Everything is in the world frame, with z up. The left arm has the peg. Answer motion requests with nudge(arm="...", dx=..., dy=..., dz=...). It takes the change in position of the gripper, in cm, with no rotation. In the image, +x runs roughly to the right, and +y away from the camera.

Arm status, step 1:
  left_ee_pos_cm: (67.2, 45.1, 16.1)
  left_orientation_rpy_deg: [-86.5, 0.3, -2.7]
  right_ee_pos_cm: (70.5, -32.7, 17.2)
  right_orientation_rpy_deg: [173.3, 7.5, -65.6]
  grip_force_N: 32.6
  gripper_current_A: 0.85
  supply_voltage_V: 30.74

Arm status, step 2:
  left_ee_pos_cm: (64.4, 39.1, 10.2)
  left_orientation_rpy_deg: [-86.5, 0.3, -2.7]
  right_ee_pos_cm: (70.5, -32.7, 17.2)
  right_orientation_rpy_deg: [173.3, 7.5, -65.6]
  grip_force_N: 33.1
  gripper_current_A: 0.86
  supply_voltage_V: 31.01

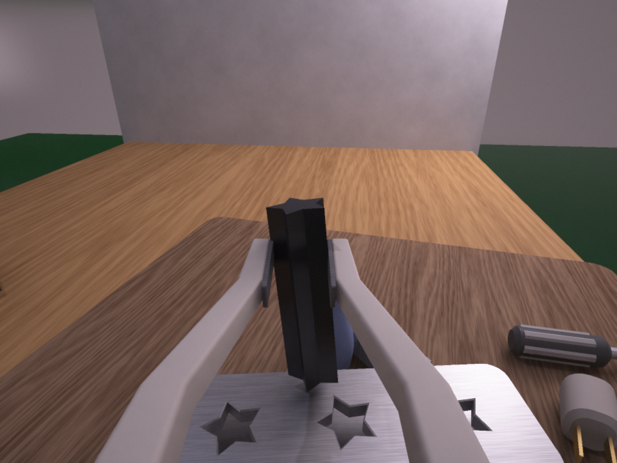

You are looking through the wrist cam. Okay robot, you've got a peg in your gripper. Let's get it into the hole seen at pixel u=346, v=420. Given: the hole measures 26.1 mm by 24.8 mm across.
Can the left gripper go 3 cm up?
nudge(arm="left", dx=0.0, dy=0.0, dz=3.0)
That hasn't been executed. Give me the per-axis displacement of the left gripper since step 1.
(-2.8, -6.0, -5.9)
